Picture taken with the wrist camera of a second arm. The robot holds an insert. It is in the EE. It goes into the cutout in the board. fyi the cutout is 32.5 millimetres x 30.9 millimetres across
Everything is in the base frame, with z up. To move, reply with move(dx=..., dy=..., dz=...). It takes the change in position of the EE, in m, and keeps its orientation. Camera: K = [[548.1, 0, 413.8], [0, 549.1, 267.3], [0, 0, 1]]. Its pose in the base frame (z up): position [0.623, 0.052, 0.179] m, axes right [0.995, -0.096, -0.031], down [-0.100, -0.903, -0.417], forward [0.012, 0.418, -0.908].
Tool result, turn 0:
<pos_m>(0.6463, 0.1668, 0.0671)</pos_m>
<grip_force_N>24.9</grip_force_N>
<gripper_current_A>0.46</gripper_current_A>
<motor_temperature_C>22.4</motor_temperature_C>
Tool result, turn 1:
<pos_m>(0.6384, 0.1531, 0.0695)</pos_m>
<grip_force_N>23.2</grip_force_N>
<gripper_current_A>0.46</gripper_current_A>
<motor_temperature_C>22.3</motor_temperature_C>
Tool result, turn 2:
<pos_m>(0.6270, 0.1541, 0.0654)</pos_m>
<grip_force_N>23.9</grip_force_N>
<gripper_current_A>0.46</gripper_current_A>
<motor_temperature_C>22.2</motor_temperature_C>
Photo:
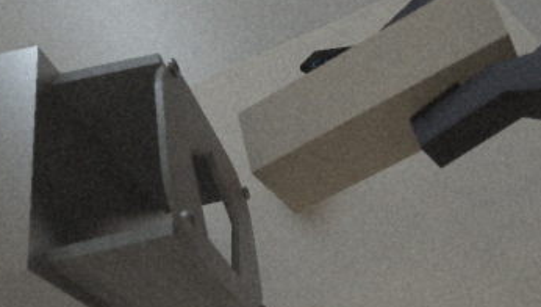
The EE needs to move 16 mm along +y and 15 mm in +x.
move(dx=0.0150, dy=0.0160, dz=0.0000)
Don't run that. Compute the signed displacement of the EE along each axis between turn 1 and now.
(-0.0114, 0.0010, -0.0041)
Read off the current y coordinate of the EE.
0.1541
